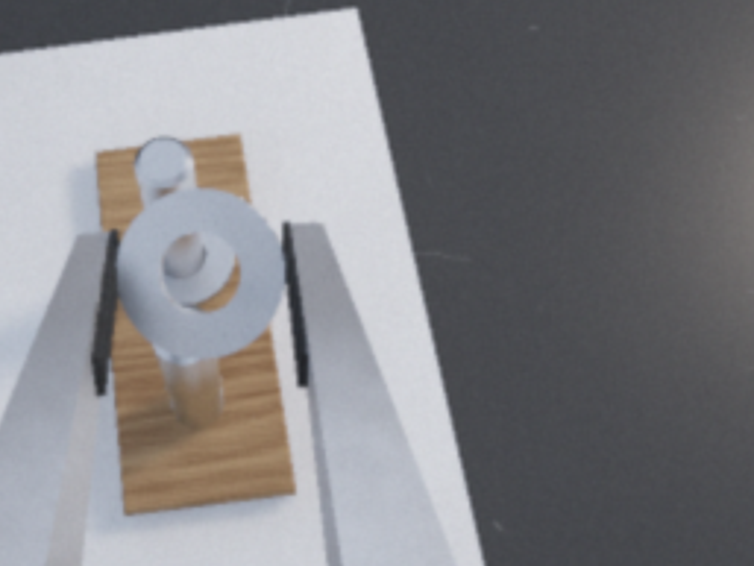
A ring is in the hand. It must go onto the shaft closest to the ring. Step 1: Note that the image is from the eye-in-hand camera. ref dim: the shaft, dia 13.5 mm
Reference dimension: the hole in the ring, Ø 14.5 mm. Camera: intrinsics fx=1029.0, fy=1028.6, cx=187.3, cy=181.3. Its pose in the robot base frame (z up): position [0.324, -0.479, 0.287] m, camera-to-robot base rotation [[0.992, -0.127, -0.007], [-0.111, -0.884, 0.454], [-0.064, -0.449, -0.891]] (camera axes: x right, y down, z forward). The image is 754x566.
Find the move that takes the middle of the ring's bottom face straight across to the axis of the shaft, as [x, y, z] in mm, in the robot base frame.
[-5.8, 1.2, 0.0]
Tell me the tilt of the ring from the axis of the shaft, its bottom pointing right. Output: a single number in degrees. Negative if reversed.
8
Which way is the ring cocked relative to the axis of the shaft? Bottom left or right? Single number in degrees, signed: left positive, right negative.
-8
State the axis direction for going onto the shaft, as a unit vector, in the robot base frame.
[0.00, 0.00, -1.00]
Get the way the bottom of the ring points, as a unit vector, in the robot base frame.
[0.12, 0.40, -0.91]
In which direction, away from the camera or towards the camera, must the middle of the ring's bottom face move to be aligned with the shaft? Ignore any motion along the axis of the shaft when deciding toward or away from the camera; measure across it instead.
Away
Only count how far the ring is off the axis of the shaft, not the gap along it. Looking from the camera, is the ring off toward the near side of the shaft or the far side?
Near side
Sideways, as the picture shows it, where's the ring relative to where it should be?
Too far right
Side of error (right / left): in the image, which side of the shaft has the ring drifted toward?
Right
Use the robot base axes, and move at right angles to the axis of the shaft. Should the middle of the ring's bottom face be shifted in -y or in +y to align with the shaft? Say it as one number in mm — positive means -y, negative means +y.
-1
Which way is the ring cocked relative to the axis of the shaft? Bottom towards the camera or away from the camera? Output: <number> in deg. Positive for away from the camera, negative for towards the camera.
24
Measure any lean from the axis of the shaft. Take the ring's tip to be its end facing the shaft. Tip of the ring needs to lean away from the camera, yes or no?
No
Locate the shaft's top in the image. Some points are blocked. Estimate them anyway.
(182,331)
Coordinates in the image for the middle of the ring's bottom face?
(202,272)
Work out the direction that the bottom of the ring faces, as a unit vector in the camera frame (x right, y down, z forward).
[0.14, 0.04, 0.99]
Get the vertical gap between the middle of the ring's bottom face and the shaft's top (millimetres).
34 mm
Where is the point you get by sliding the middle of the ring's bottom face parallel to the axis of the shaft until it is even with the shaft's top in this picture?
(210,333)
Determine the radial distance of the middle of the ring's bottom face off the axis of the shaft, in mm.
6 mm
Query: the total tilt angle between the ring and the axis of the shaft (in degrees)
25°
